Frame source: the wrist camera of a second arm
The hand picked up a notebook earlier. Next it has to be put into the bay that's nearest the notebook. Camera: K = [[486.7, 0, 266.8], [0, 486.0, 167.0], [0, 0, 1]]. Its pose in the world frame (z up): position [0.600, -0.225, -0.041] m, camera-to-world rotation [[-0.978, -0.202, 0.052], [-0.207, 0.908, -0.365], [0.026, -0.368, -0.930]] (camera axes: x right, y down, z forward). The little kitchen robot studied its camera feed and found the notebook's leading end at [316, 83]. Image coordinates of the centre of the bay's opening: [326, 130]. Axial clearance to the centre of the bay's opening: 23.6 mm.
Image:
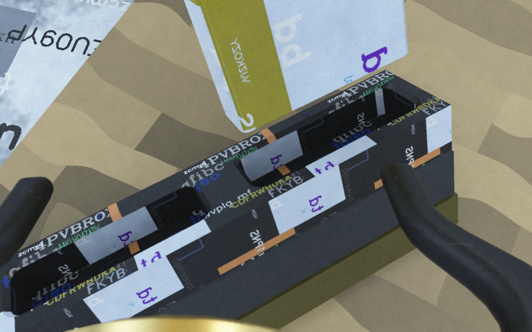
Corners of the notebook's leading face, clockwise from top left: [223, 112], [377, 39], [410, 54], [244, 135]
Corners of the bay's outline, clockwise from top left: [233, 157], [384, 82], [420, 103], [258, 187]
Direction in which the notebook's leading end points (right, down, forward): [0.25, 0.75, 0.61]
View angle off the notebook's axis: 60°
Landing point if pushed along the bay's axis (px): [326, 130]
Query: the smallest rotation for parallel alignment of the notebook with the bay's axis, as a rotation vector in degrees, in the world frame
[0, 0, 0]
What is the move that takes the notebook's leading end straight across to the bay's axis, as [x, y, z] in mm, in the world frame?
[0.0, 0.0, 0.0]
